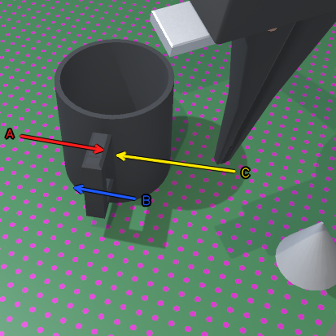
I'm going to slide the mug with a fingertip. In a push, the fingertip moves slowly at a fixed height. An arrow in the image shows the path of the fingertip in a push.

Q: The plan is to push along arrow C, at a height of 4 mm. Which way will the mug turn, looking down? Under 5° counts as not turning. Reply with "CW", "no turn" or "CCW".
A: CCW
